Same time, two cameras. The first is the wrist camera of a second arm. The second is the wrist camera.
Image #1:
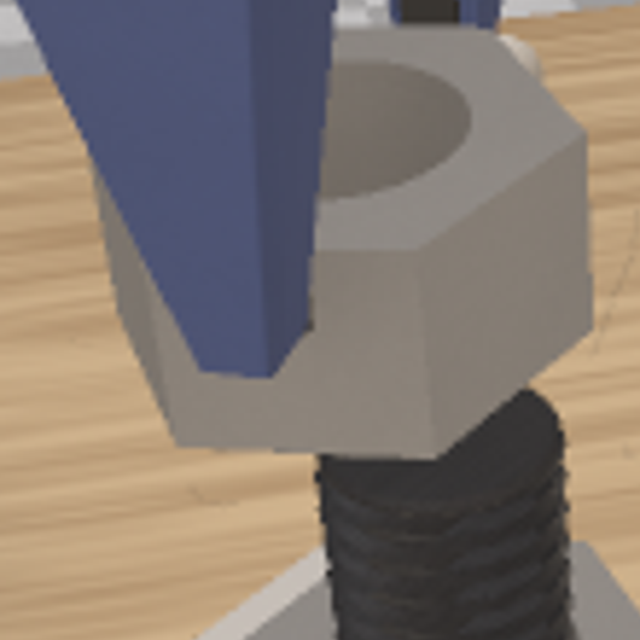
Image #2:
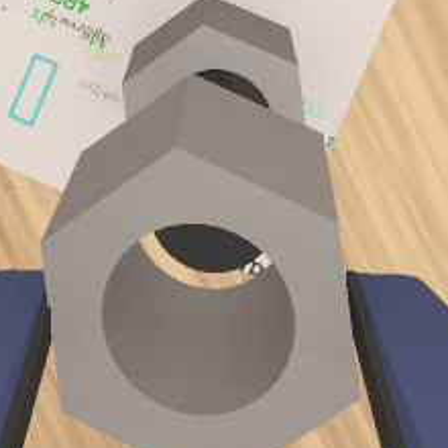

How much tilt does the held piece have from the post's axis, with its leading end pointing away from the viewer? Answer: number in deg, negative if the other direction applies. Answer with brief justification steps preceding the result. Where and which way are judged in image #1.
If it were straight, the held piece would be seen about 59° from end-on
It's seen about 56° from end-on
Its rear end leans 59 - 56 = 3° toward the viewer, so its leading end points away from the viewer
=> 3
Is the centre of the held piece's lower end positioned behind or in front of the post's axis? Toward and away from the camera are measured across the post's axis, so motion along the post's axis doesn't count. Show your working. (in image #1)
Image #1: leading end at x=350, y=325, post at x=437, y=430
Image #2: leading end at x=209, y=211, post at x=213, y=211
Let g be the gap along the axis, d the offset away from image #1's camera, and s the offset to the right in image #1
s ≈ -5.9 mm
In image #1 it looks 8.4 mm out along the axis: 0.83 g + 0.56 d + 0.01 s = 8.4
In image #2 it looks -0.6 mm across the axis (right is positive): 0.93 d + 0.38 s = -0.6
Solving: g = 9.0 mm, d = 1.8 mm
=> Behind
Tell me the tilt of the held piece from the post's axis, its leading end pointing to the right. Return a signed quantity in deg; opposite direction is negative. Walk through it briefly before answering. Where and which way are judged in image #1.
Leading end at x=350, y=325
10 mm back along its center line: x=336, y=211
If it were straight, that would be at x=338, y=207
The difference has a component of 2.3 px to the left
At about 13.71 px/mm, that's 2.3 / 13.71 = 0.2 mm
Its rear end leans asin(0.2 / 10) = 1° that way, so its leading end points to the right
=> 1
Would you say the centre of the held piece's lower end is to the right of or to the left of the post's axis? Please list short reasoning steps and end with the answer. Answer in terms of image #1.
Leading end at x=350, y=325, post at x=437, y=430
Gap along the axis ≈ 9.1 mm
Pushed straight on, it lands at x=360, y=424
Its miss has a component of 76.6 px to the left
Scale that way ≈ 12.93 px/mm
Offset = 76.6 / 12.93 = 5.9 mm
=> Left
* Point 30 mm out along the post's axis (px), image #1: x=411, y=74
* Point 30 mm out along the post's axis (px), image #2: x=208, y=413
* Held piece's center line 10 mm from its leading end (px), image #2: x=202, y=269
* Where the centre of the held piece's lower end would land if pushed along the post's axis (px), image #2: x=210, y=169
